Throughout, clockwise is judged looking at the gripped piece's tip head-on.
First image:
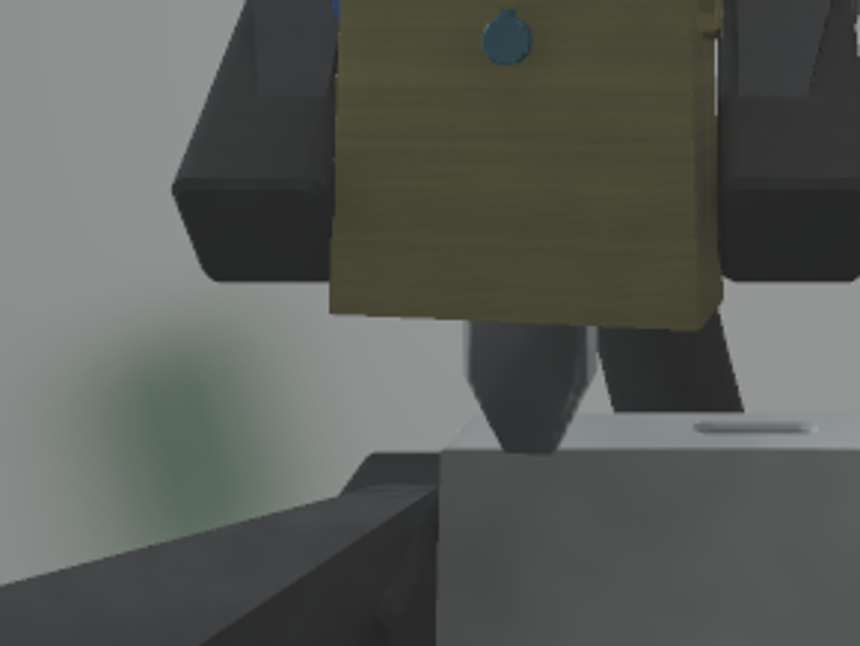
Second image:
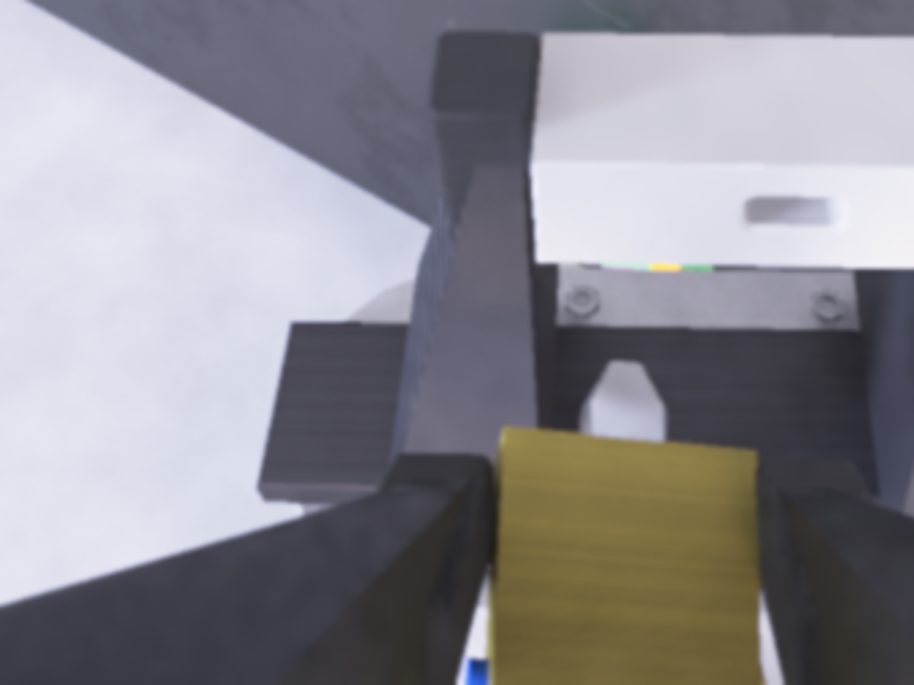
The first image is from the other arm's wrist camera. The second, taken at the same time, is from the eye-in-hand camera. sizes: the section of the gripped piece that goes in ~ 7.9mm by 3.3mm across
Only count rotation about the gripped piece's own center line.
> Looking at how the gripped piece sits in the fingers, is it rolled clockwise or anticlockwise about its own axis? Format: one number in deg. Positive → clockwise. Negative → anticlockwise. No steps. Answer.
-11
